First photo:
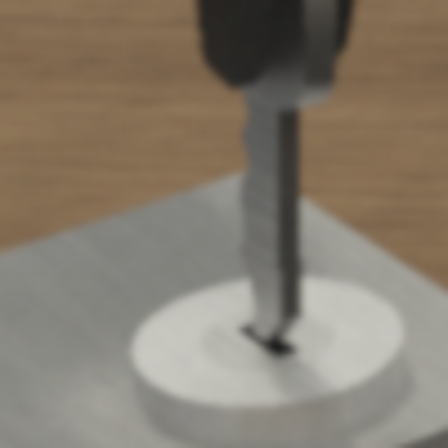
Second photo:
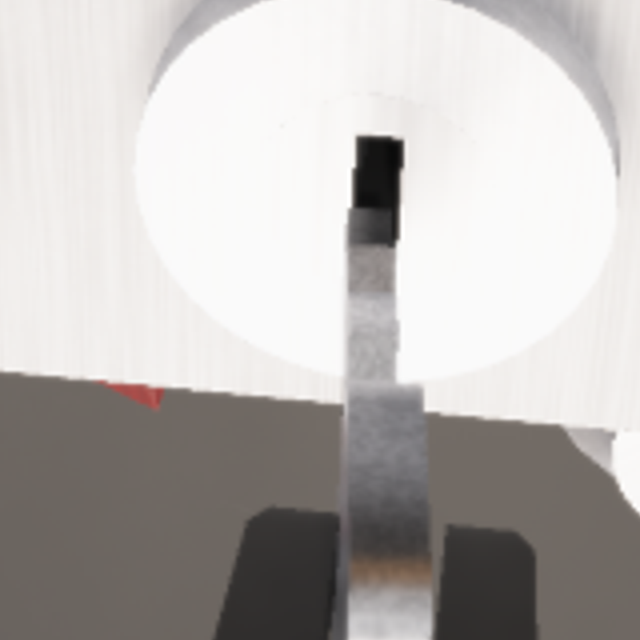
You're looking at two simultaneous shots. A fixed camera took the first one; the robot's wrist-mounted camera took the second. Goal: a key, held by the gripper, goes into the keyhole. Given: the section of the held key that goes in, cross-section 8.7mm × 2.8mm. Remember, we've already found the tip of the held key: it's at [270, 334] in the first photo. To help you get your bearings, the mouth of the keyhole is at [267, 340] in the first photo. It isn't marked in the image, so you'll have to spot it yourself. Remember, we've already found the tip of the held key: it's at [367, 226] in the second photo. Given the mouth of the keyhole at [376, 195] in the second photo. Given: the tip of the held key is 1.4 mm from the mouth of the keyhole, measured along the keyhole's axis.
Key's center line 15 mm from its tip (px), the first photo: [268, 202]
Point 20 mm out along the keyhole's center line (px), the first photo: [255, 173]
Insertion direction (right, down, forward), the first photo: [0.04, 0.96, 0.29]
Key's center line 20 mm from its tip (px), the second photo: [371, 425]
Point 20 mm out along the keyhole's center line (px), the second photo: [344, 407]
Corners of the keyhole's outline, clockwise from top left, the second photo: [354, 132], [404, 137], [398, 256], [349, 251]
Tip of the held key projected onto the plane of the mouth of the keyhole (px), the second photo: [369, 213]
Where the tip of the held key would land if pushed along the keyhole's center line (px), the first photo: [271, 345]

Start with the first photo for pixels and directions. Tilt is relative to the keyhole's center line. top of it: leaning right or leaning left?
right

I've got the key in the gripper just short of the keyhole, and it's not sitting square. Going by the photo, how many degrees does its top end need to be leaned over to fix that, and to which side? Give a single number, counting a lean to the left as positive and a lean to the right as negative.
3°

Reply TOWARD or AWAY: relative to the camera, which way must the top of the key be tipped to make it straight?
TOWARD

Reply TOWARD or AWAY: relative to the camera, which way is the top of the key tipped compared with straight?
AWAY

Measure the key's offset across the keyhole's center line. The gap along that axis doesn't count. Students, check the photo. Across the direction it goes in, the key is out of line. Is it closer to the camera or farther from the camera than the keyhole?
Closer

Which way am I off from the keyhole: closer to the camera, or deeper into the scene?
Closer to the camera.

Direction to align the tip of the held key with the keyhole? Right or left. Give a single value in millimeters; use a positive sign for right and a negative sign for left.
-0.4

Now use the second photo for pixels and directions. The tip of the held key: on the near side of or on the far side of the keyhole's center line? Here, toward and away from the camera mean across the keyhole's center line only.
Far side
